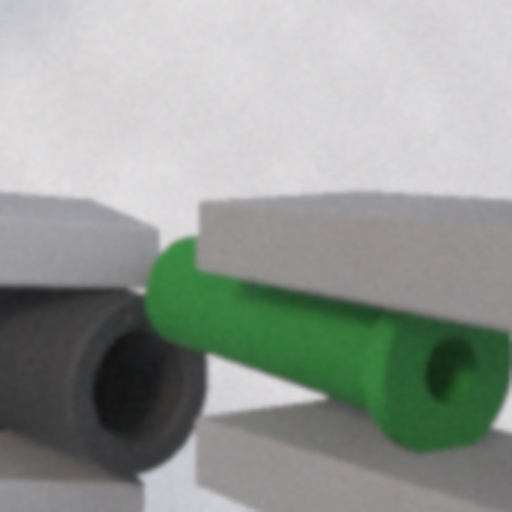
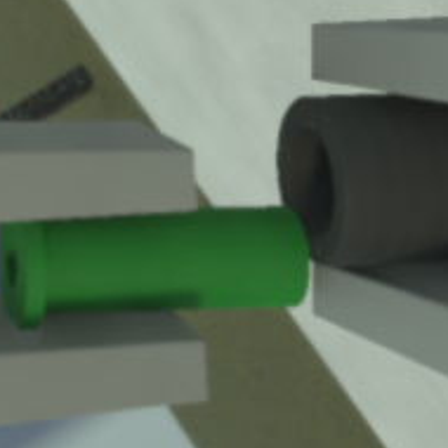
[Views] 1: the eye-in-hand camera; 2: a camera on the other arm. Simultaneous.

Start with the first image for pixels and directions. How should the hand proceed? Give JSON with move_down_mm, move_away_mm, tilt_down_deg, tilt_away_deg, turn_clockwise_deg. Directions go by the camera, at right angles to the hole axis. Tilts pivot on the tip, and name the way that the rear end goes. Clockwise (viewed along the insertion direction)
{"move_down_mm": 10.6, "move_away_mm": -2.4, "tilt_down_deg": -2, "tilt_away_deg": 1, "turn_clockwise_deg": 0}
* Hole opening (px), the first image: (142, 386)
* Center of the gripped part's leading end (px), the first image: (189, 289)
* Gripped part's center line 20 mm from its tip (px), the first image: (342, 336)
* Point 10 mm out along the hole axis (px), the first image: (214, 411)
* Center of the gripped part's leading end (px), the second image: (287, 255)
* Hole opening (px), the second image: (308, 180)
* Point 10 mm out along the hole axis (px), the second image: (217, 184)
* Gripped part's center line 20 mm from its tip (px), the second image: (113, 259)
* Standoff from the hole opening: 0.0004 m
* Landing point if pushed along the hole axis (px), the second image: (291, 255)
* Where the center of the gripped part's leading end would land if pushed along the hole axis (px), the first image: (186, 288)
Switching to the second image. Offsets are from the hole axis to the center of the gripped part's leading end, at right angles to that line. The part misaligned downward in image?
Yes
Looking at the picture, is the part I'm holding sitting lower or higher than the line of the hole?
lower
